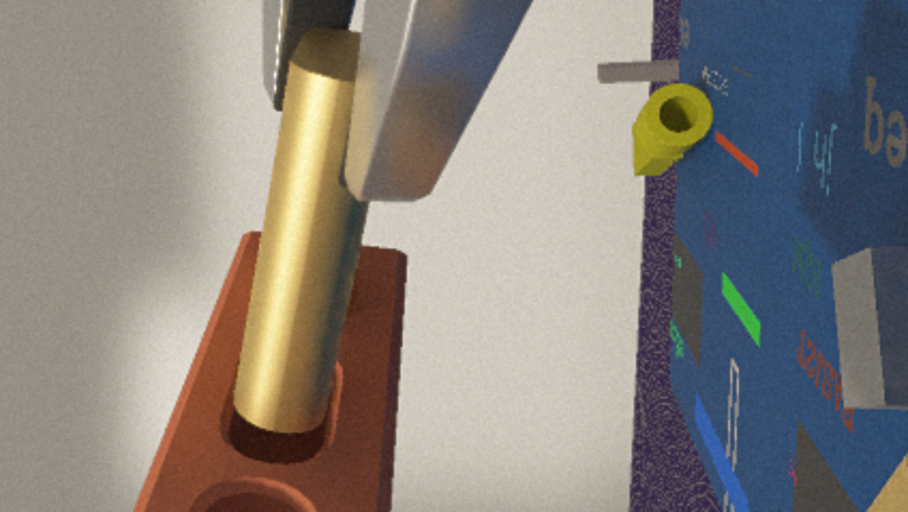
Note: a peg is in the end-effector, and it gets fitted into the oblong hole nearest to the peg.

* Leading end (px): (286, 378)
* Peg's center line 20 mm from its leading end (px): (319, 204)
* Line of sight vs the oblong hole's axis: 55 degrees
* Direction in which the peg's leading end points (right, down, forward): [-0.14, 0.91, 0.38]
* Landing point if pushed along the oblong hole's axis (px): (284, 397)
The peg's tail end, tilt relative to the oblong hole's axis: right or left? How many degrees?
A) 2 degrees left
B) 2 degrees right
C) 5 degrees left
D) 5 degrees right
D
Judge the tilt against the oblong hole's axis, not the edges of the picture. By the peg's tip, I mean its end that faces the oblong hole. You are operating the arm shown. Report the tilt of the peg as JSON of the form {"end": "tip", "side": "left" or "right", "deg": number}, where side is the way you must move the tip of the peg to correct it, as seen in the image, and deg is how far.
{"end": "tip", "side": "right", "deg": 5}
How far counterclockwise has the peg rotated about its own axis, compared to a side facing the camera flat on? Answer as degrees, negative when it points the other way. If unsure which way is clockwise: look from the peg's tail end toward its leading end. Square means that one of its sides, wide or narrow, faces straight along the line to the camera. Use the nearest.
-2
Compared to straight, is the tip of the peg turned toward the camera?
Yes
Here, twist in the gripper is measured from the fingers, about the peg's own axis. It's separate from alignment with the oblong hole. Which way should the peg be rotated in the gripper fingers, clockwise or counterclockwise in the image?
Counterclockwise
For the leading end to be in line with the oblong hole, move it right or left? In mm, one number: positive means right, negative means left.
-0.1
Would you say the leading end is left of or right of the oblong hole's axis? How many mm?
0.1 mm right
